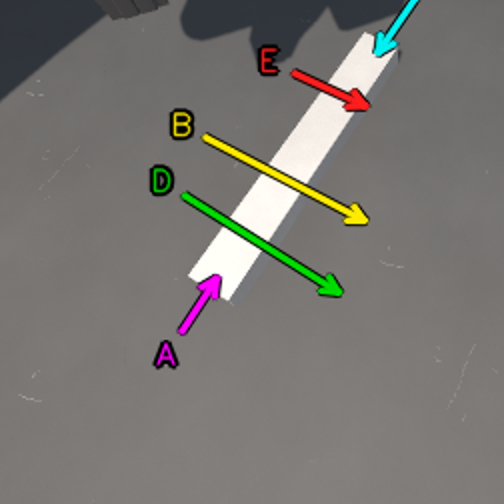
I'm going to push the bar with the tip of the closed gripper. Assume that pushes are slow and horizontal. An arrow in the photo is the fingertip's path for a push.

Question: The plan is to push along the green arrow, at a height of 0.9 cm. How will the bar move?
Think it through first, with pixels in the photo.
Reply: The push goes from (184, 195) to (338, 292).
In the photo, it goes mostly right.
The center of mass is at (309, 153).
The push's line passes below the center of mass.
Pushing right, below the center of mass, turns it counterclockwise.
Answer: It slides, and turns counterclockwise by about 40° (seen from above).
